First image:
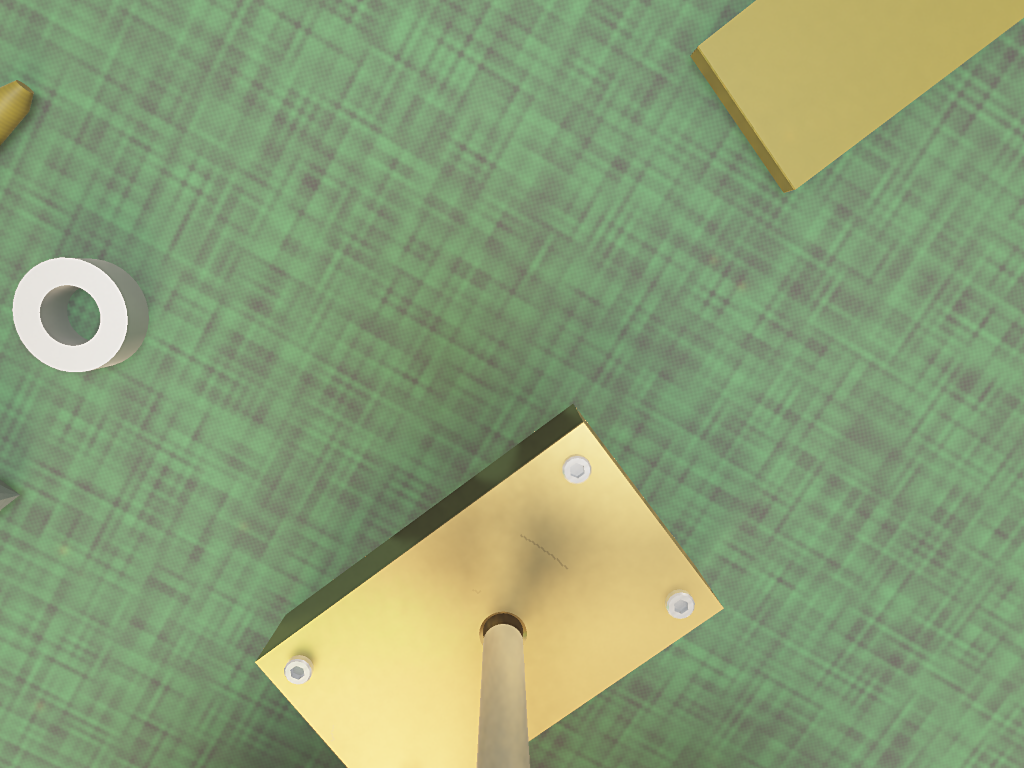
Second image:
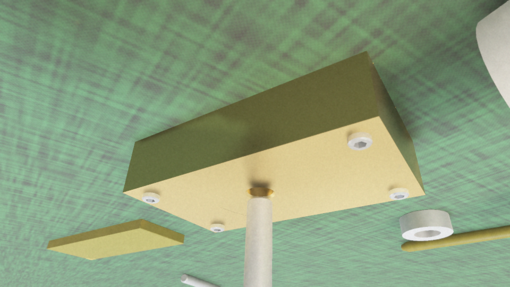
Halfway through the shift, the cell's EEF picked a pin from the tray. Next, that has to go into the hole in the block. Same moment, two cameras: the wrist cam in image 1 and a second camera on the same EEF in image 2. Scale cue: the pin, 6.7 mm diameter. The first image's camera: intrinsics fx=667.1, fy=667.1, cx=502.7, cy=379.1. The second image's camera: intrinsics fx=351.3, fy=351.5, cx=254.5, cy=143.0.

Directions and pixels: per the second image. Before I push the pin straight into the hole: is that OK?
Yes. It's lined up and straight, so guide it straight in.
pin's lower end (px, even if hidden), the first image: (503, 640)
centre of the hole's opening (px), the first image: (503, 634)
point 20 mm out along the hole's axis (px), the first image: (502, 708)
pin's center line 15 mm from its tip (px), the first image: (503, 695)
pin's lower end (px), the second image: (259, 200)
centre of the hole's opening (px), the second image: (260, 193)
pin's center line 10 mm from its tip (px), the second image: (258, 237)
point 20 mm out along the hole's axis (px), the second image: (258, 271)
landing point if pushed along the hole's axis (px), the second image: (260, 193)
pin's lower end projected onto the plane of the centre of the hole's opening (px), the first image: (503, 634)
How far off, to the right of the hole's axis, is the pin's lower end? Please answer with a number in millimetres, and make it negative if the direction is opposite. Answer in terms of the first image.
0
